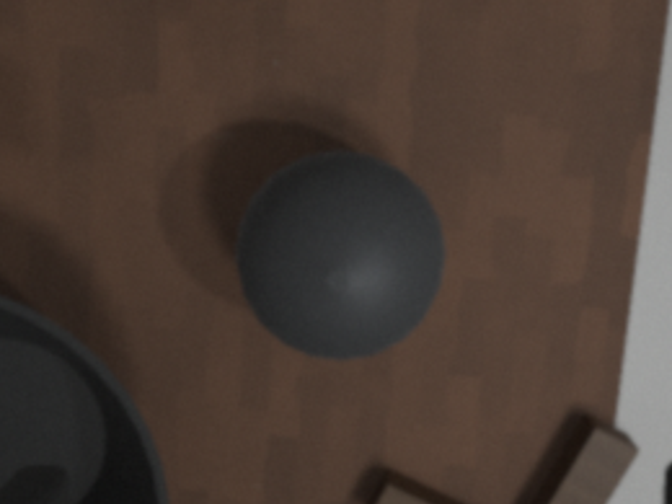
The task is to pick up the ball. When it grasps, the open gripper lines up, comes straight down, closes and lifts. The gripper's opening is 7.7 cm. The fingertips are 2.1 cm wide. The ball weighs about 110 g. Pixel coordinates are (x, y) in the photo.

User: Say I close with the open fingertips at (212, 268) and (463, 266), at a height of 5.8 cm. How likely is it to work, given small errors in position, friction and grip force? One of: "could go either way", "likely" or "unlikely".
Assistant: unlikely
